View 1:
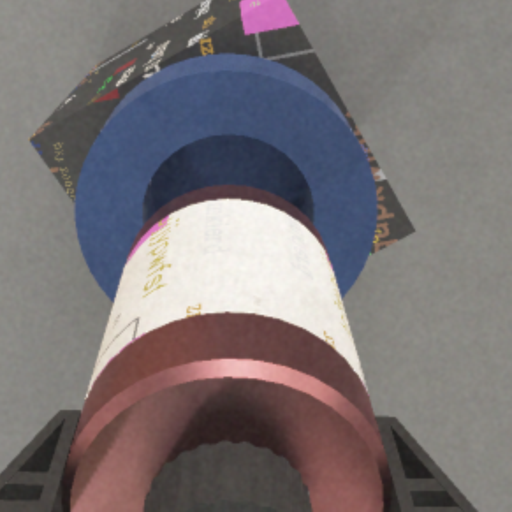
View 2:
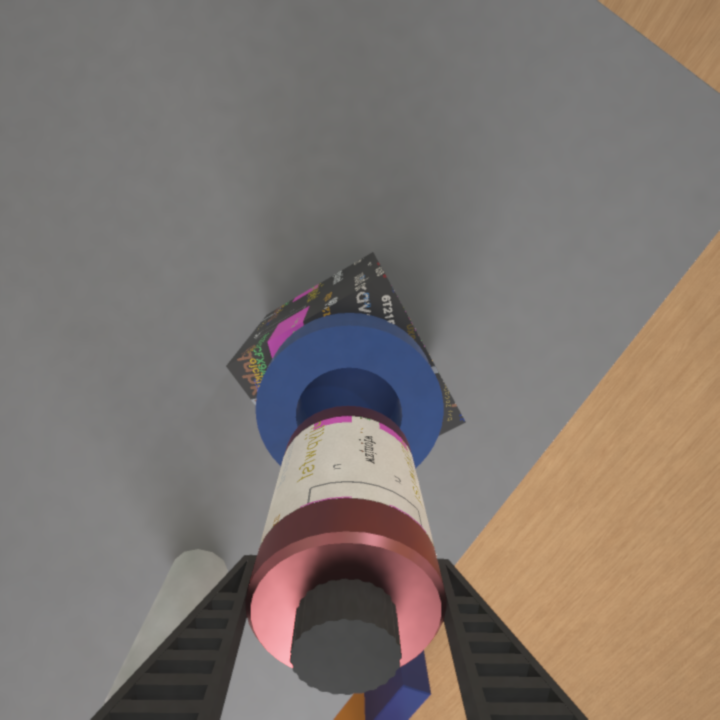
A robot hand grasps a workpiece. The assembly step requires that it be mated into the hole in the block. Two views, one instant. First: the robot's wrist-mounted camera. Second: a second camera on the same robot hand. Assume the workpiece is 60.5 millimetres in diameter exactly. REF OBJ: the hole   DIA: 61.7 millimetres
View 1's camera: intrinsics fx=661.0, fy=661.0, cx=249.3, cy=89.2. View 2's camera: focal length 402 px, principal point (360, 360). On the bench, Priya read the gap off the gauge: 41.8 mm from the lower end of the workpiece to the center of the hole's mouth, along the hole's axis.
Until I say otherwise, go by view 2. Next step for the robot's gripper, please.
Move the workpiece 0.5 mm towards the camera. Then slide it straight in.
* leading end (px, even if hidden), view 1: (228, 276)
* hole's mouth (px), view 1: (228, 216)
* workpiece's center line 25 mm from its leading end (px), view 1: (228, 327)
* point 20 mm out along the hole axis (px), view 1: (228, 243)
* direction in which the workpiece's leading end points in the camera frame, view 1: [-0.03, -0.26, 0.97]
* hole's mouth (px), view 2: (349, 417)
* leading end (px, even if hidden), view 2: (348, 460)
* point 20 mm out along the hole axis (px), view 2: (349, 435)
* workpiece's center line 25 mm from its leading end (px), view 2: (348, 494)
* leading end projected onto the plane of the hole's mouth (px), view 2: (348, 417)
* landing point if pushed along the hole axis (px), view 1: (229, 214)
